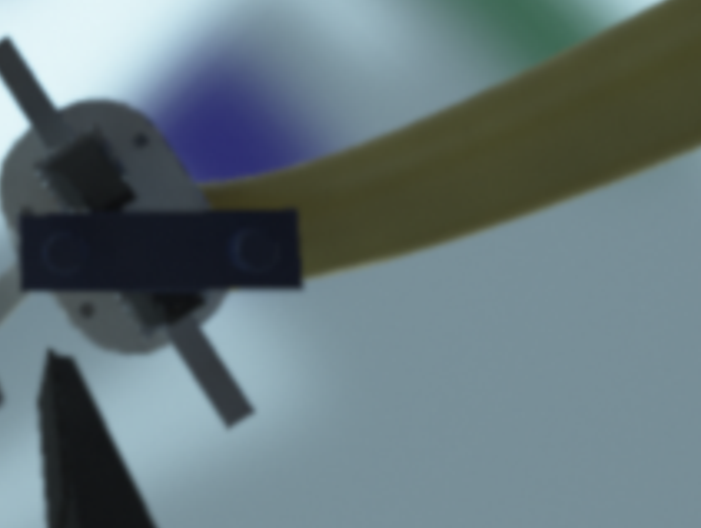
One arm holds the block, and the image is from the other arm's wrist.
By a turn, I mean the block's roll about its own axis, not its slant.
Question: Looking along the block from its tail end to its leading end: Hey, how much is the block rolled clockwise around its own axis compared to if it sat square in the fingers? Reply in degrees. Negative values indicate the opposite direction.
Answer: -31
